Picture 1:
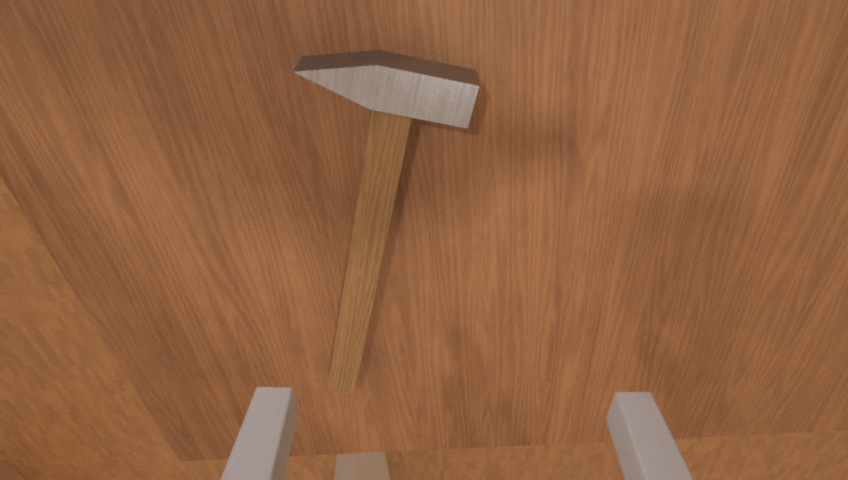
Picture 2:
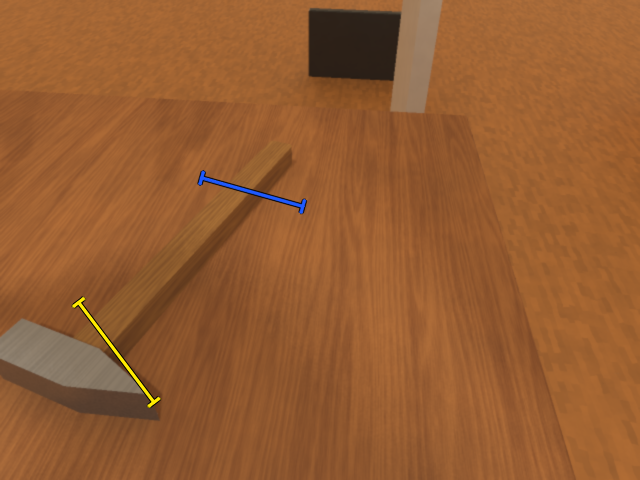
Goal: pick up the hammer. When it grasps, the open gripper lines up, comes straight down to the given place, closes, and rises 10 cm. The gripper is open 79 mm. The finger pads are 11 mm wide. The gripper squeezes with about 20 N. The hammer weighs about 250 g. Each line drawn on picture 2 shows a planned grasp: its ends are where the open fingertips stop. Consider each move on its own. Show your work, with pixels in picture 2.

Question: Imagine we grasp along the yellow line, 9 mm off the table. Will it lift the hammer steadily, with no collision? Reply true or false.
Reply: Open fingertips: (78, 302) and (153, 402)
Way in: a finger hits the hammer at (150, 395).
Answer: false

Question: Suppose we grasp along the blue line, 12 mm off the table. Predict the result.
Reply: Open fingertips: (201, 177) and (302, 206)
Way in: clear.
The fingers overlap it by 4 mm from their tips.
Width at the pads: 17 mm
Once gripped, the pads press on it head-on.
Weight: about 250 g
Center of mass: (93, 343), 141 mm horizontally from the middle of where it's gripped
That's more twist than the pads can resist.
Answer: It swings in the fingers, since they grip too far from its center of mass.
